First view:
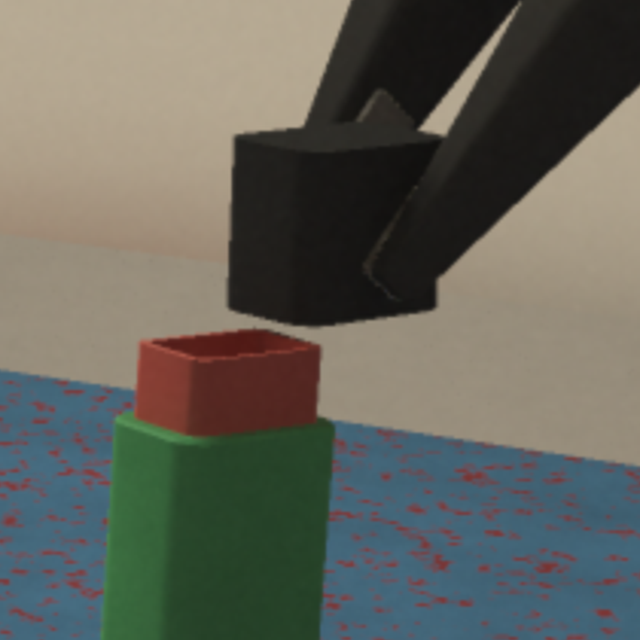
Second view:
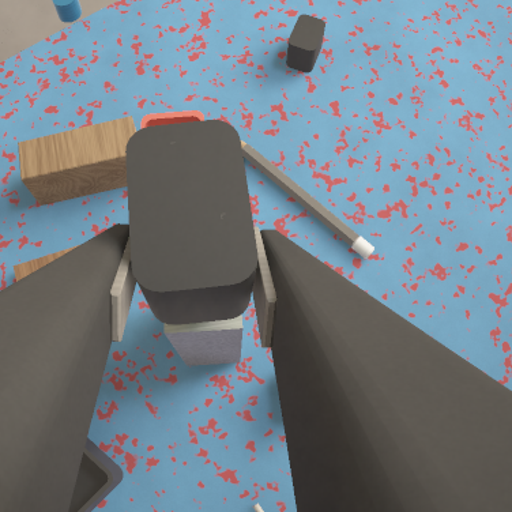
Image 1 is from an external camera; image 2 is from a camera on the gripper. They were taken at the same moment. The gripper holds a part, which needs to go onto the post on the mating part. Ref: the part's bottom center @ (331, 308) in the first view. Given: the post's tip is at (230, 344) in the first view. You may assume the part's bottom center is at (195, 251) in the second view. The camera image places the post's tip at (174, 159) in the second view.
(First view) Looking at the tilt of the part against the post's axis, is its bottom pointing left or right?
right
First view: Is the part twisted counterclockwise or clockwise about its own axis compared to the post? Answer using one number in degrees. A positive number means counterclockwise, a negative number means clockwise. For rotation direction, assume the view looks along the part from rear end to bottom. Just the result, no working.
+2.7
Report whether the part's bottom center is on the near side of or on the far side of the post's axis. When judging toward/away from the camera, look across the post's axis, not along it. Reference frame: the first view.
far side
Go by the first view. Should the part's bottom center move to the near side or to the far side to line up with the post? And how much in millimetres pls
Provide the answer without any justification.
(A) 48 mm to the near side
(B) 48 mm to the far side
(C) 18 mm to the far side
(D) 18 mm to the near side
D
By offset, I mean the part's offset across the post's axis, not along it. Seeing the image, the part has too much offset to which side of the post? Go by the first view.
The right
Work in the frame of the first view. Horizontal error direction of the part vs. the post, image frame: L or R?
R
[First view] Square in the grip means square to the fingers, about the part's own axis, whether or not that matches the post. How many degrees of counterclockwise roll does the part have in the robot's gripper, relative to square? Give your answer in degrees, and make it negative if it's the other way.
+7.7
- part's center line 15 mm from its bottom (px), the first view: (336, 210)
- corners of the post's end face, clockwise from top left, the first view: (132, 341), (261, 327), (328, 347), (198, 361)
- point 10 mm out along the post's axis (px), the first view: (235, 277)
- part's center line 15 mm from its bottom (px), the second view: (191, 225)
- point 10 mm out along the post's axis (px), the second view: (169, 137)
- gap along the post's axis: 3 mm
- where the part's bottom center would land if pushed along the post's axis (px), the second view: (196, 255)
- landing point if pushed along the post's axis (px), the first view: (330, 326)
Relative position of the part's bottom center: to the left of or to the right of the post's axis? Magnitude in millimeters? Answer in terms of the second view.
0 mm
